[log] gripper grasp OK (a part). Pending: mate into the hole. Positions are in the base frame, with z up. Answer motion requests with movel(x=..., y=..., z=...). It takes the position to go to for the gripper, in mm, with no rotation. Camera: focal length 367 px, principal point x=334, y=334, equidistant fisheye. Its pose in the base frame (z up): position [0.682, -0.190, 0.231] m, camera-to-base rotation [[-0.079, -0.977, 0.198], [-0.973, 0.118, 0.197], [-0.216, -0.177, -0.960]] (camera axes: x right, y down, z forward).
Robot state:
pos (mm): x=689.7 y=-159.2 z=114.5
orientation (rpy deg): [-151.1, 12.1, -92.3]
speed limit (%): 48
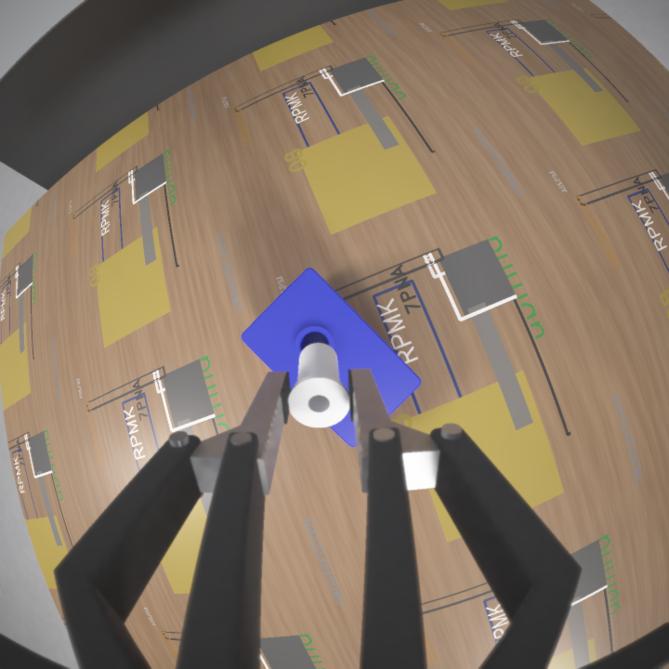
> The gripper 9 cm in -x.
movel(x=599.7, y=-159.2, z=114.5)
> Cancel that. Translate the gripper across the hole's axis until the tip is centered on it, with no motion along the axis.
movel(x=690.9, y=-156.3, z=115.5)
